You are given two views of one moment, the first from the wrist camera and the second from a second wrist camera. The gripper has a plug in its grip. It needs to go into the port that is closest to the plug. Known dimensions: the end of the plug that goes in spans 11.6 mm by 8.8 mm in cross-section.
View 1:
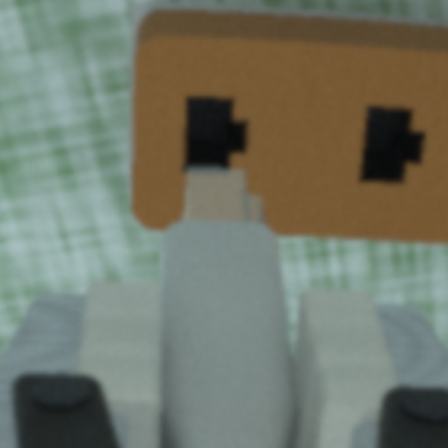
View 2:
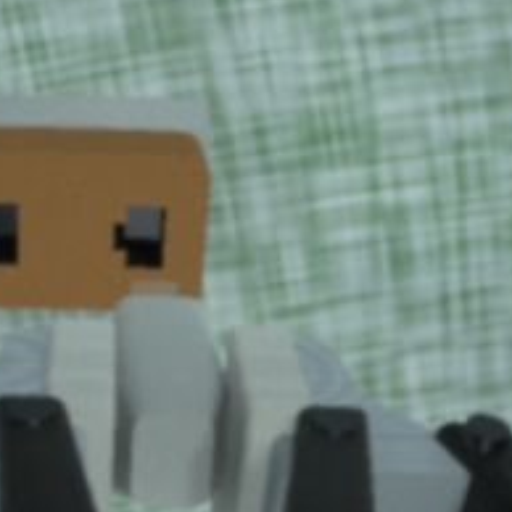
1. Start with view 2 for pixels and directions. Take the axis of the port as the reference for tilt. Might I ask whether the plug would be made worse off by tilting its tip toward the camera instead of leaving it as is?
No

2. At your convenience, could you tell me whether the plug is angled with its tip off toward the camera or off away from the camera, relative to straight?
Away

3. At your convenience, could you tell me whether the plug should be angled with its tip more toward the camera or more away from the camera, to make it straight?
Toward

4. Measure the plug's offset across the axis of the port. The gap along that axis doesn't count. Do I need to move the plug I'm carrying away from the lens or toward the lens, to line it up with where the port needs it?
I need to move it toward the lens.

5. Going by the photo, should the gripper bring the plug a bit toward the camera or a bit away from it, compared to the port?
A bit toward the camera, 1.1 mm.
